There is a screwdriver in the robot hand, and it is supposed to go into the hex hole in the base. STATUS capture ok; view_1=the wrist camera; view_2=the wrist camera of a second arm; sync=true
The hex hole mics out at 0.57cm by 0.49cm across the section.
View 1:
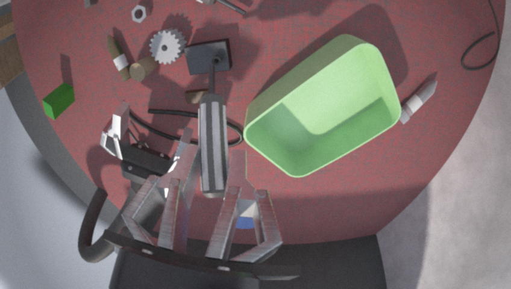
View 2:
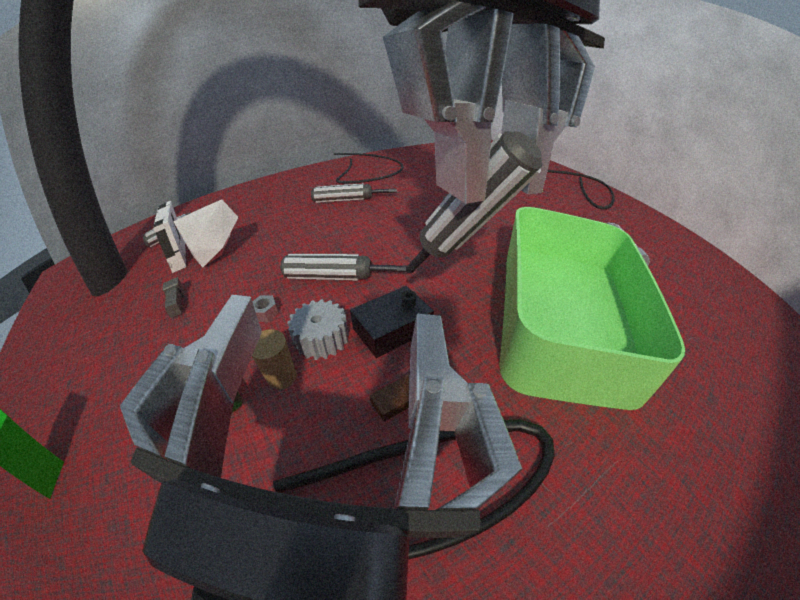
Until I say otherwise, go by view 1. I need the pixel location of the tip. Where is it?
[211, 66]
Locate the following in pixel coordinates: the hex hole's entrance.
[216, 61]
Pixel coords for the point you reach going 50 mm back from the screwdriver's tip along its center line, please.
[212, 117]
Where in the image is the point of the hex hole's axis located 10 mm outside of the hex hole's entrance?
[213, 64]
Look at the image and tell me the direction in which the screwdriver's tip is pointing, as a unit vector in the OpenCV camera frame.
[-0.10, -0.96, 0.24]
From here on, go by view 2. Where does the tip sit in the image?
[409, 270]
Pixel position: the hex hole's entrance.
[408, 295]
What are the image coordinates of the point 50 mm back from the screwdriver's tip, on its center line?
[450, 225]
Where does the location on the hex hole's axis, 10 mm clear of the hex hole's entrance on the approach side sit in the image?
[408, 282]
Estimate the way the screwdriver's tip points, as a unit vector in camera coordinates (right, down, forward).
[-0.38, 0.36, 0.85]
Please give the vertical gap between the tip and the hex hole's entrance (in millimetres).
19 mm
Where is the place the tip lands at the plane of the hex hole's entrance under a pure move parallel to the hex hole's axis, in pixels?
[408, 294]
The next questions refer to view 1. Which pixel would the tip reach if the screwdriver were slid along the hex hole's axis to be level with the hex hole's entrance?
[216, 60]
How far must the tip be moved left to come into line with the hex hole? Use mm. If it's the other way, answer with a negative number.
+1
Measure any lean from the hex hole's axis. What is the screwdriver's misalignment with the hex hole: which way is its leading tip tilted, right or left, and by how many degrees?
Left, 8 degrees
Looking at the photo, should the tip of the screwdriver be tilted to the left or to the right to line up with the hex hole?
To the right.
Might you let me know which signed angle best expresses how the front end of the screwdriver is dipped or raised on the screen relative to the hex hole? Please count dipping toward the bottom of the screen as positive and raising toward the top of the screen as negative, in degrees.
-33°
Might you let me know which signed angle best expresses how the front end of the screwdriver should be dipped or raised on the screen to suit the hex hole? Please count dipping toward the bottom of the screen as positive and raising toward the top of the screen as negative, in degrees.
+33°
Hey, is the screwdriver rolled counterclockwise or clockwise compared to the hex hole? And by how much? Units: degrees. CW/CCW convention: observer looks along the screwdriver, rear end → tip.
Can't tell exactly from this view: probably between 26° clockwise and 12° counterclockwise. I'd look again from closer, or from another side.
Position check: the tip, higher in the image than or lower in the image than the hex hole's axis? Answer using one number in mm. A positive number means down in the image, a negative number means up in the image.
-1
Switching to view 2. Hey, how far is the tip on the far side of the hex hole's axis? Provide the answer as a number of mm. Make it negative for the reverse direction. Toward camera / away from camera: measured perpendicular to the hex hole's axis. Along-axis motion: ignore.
+1
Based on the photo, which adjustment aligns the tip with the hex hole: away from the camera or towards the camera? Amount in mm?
Towards, 1 mm
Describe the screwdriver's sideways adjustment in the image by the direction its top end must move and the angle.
Left, 24°
